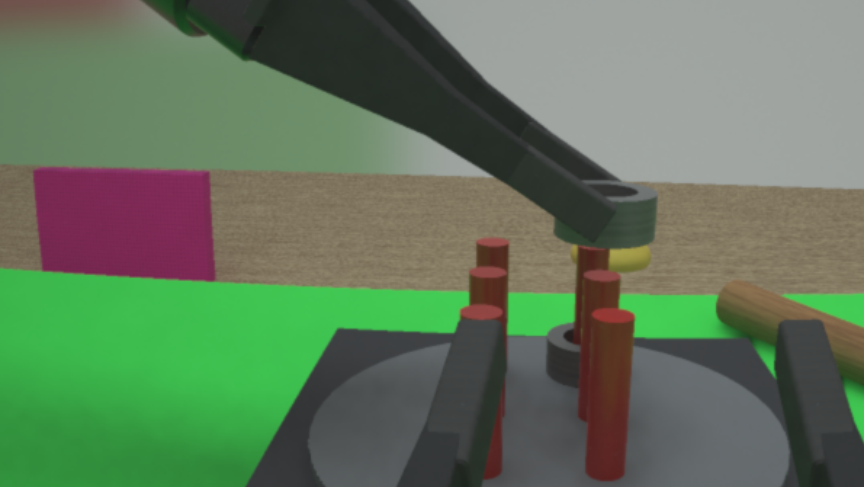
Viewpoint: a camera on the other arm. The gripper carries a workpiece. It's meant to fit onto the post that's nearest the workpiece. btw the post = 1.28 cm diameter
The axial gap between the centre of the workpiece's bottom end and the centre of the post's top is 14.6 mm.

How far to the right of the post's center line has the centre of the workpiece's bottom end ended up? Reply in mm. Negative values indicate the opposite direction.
0
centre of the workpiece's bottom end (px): x=604, y=235
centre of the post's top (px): x=602, y=275
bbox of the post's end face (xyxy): [583, 269, 620, 281]
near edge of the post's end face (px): x=602, y=281
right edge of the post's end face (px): x=620, y=276
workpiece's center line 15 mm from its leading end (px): x=606, y=191
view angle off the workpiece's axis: 75 degrees
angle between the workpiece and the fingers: 59 degrees
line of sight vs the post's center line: 73 degrees
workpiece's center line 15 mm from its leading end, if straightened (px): x=606, y=191
